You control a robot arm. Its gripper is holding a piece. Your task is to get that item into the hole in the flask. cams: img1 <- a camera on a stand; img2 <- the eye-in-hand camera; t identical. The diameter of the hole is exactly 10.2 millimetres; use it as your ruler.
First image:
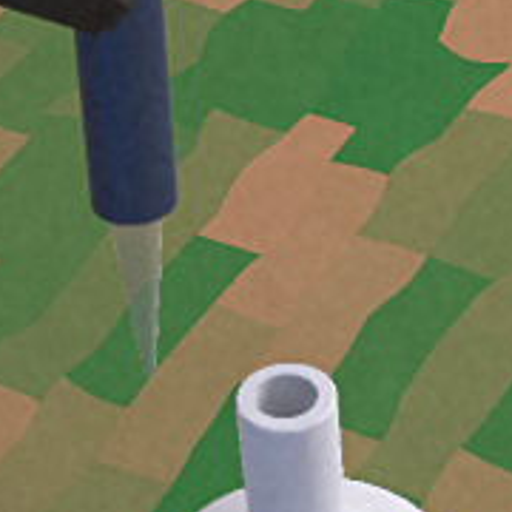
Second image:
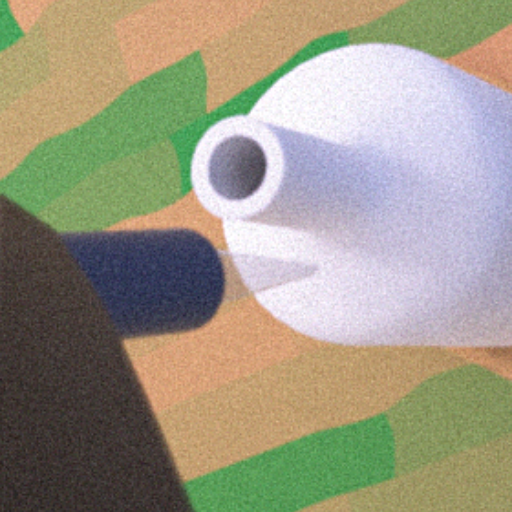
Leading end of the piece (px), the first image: [149, 374]
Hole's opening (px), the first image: [285, 396]
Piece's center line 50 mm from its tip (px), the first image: [124, 93]
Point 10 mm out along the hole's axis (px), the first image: [281, 348]
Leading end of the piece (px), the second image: [313, 269]
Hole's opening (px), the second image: [236, 168]
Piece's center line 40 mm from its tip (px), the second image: [140, 283]
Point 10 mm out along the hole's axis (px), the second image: [204, 160]
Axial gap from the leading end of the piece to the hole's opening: 3.8 mm
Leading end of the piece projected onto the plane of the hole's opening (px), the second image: [324, 270]
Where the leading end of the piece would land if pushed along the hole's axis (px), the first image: [152, 392]
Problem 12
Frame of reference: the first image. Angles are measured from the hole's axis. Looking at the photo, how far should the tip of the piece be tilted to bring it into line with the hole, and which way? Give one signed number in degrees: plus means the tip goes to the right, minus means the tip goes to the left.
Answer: 2°
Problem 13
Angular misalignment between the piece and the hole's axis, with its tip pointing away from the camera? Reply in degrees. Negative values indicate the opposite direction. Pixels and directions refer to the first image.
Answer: -8
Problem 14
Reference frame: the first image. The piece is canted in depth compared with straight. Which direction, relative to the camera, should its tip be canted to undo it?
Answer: Away from the camera
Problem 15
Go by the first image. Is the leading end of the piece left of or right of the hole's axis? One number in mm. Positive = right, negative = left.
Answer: -20.8
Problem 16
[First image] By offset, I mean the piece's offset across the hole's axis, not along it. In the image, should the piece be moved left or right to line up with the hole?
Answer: Right
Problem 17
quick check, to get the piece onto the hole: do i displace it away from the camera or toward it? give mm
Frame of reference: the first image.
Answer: toward the camera, 4.5 mm
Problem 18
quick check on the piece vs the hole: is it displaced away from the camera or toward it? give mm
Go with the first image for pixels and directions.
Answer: away from the camera, 4.5 mm
